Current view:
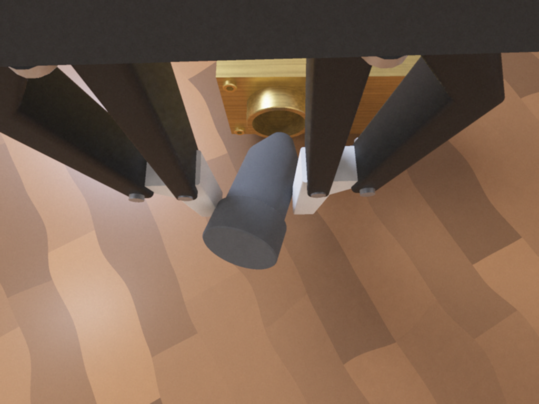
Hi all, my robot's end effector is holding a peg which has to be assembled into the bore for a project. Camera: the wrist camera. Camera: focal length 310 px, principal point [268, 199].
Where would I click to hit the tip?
[281, 142]

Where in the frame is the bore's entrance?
[278, 124]

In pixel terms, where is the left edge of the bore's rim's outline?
[252, 125]

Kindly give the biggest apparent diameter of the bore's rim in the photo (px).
54

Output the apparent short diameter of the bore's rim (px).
26

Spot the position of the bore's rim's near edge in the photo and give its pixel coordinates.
[278, 110]

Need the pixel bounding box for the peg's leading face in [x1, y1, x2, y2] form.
[270, 132, 293, 151]

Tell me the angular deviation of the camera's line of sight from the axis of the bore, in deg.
61

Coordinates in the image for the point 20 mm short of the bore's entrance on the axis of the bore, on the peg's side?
[279, 162]

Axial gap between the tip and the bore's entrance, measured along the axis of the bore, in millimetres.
9 mm

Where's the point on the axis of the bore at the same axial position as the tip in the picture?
[278, 141]

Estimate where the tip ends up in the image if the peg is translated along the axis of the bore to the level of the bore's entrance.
[281, 125]

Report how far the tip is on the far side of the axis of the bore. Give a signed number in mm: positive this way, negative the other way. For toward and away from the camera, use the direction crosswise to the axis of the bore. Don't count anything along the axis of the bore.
0

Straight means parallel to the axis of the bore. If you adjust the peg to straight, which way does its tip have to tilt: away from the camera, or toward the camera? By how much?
Toward the camera, 23 degrees

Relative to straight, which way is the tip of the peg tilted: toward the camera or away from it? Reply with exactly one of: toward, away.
away

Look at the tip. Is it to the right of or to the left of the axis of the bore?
right

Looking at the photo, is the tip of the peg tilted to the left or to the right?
To the right.

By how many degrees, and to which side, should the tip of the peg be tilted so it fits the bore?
15° to the left
